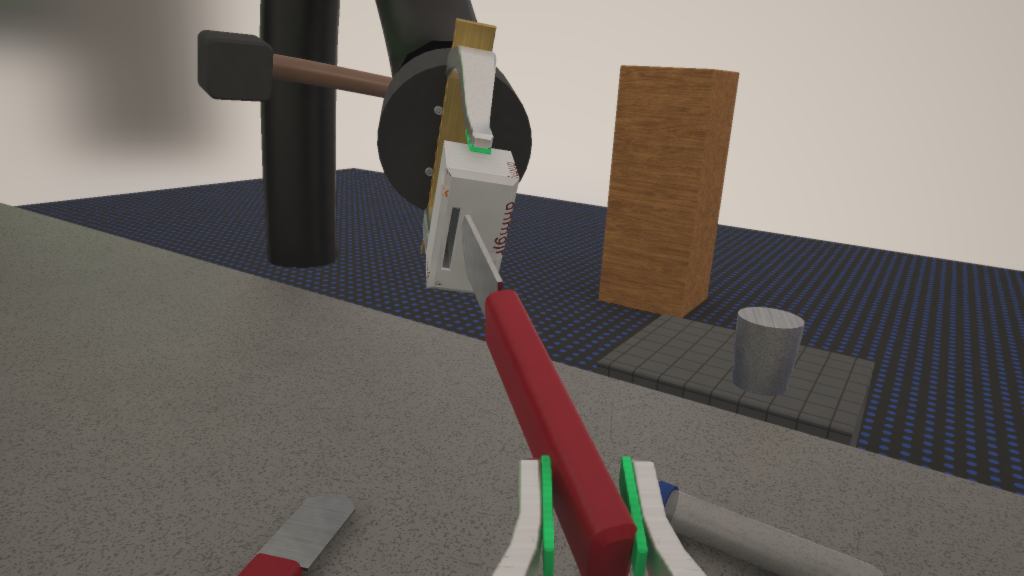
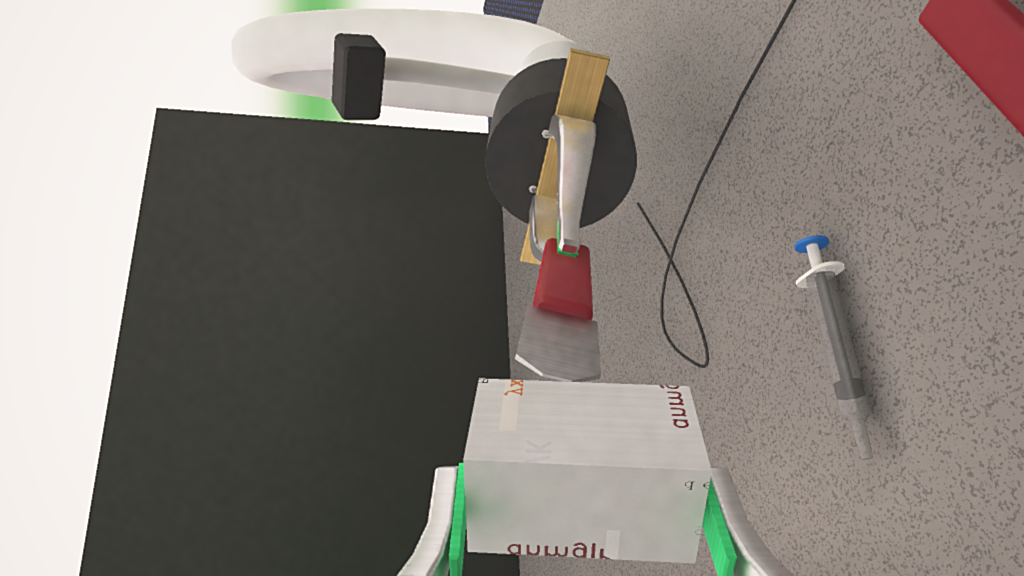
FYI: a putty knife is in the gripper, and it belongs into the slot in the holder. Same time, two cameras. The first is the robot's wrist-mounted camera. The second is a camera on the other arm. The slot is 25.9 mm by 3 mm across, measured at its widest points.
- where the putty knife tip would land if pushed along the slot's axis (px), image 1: [461, 221]
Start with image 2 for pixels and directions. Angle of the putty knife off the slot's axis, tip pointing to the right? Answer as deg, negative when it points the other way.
-1
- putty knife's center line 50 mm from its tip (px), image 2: [561, 316]
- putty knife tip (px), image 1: [463, 234]
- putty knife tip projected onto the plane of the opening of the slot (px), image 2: [556, 403]
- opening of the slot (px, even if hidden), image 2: [589, 396]
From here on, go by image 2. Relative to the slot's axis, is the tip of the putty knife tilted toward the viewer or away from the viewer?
toward
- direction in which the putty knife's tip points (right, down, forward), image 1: [-0.28, -0.55, 0.78]
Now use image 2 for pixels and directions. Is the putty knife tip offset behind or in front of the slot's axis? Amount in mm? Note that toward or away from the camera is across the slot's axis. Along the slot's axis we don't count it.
behind, 2.3 mm
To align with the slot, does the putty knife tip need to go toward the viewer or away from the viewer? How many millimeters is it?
toward, 2.3 mm
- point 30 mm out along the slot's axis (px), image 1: [454, 278]
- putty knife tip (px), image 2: [557, 378]
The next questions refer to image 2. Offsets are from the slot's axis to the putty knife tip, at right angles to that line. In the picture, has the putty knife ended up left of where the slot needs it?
Yes
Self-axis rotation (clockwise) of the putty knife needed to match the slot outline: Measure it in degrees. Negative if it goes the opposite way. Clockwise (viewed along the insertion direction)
12
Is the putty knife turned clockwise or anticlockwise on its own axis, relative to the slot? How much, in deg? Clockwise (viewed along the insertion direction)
anticlockwise, 12 degrees
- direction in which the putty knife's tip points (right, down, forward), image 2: [-0.09, 0.31, -0.95]
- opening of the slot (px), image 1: [451, 239]
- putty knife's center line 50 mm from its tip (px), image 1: [498, 313]
